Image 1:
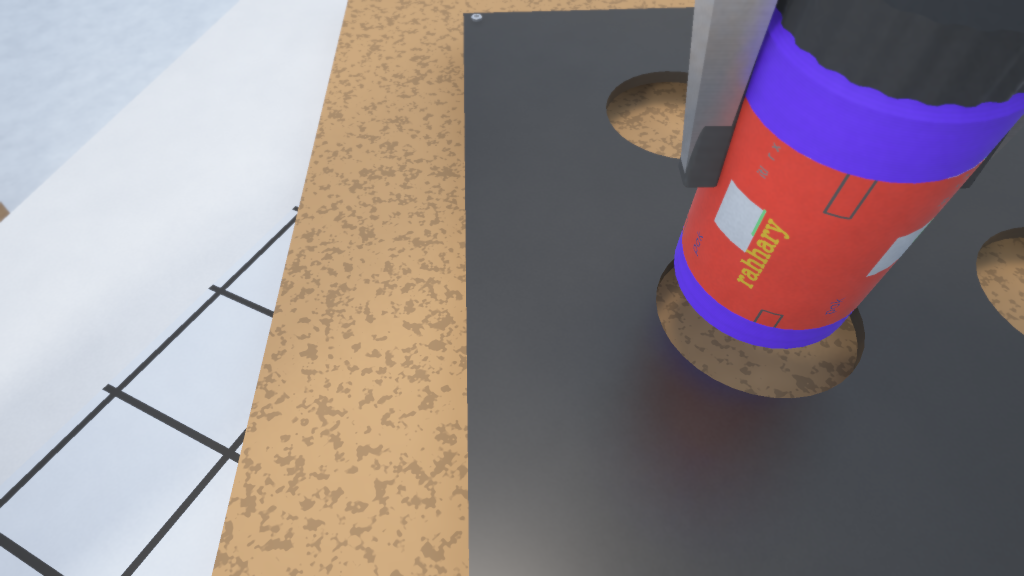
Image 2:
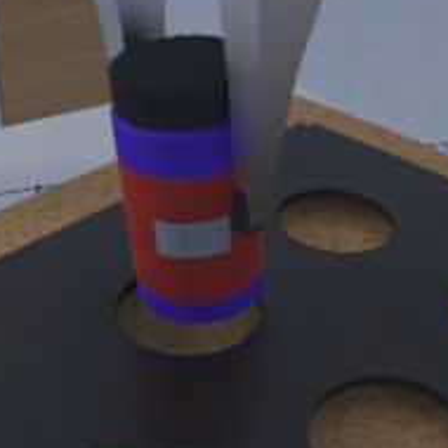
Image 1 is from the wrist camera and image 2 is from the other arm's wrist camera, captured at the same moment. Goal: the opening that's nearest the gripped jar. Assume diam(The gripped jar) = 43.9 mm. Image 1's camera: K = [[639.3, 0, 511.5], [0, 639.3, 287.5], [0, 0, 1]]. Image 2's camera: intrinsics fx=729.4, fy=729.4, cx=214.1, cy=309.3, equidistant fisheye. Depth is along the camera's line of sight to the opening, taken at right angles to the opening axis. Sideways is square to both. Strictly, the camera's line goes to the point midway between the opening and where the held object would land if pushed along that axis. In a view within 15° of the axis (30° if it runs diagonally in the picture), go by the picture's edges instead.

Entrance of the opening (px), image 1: [757, 310]
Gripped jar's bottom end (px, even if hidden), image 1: [759, 276]
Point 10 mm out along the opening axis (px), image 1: [769, 284]
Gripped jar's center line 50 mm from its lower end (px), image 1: [846, 125]
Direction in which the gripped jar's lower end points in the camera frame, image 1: [-0.01, 0.55, 0.83]
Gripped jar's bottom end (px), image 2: [201, 284]
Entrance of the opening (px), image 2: [188, 305]
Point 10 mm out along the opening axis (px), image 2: [188, 282]
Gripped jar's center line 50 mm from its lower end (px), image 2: [189, 162]
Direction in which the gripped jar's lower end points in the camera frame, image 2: [0.06, 0.73, 0.68]
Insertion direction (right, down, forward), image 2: [-0.02, 0.79, 0.62]
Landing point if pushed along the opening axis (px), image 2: [201, 298]
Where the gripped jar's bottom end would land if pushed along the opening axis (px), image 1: [752, 292]
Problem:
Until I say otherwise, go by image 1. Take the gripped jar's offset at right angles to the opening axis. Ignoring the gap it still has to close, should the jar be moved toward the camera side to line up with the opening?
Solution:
Yes
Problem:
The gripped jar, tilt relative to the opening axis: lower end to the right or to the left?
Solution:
Left
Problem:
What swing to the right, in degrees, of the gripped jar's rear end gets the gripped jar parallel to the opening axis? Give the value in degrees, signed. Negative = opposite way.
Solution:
-3.8
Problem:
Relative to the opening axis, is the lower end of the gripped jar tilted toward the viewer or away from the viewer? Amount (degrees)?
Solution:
Away, 5.3 deg
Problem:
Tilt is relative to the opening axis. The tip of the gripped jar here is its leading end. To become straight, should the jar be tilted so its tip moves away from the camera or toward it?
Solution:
It should be tilted so its tip moves toward the camera.
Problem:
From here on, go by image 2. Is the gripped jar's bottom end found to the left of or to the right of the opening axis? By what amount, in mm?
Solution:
Right, 4.4 mm
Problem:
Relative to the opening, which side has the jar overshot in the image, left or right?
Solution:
Right
